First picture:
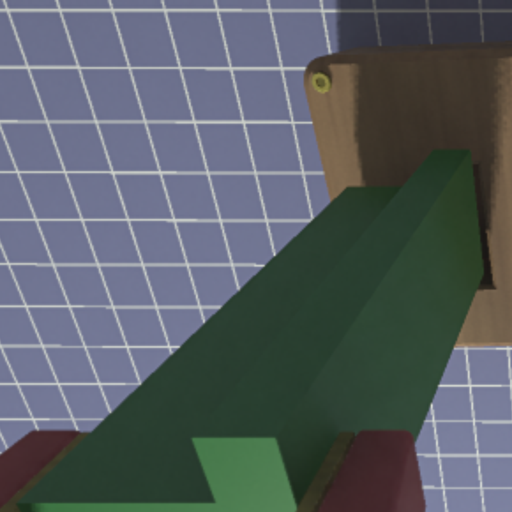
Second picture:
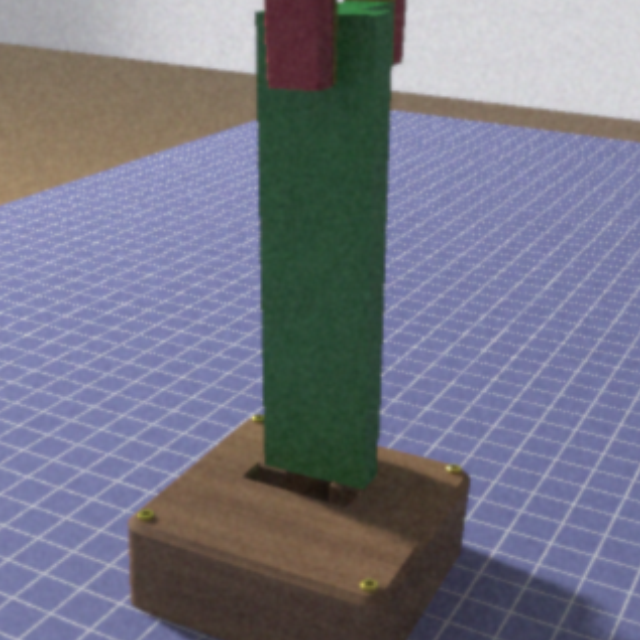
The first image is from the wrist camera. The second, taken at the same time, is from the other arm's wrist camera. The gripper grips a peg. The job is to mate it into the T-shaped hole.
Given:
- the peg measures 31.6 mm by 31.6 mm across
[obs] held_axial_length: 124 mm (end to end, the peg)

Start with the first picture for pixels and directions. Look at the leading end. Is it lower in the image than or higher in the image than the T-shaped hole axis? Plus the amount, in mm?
6 mm higher

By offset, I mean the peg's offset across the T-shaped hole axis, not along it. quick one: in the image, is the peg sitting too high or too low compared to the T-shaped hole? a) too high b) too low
a

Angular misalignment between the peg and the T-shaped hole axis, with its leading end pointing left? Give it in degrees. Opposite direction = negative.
0

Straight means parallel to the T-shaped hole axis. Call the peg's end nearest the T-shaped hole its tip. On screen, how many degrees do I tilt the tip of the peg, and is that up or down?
3°, down

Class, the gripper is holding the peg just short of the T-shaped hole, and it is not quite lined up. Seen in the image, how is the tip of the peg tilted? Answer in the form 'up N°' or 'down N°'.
up 3°

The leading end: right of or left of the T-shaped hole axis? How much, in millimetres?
0 mm

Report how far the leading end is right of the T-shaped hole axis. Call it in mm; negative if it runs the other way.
0
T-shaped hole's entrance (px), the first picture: [424, 230]
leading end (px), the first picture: [415, 213]
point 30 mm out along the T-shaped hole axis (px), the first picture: [394, 267]
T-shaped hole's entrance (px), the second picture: [317, 467]
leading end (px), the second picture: [337, 454]
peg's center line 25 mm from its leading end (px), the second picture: [338, 376]
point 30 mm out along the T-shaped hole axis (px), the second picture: [323, 376]
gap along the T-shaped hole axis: 6 mm
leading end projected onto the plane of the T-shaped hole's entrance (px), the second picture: [335, 471]
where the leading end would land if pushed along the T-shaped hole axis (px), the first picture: [420, 207]
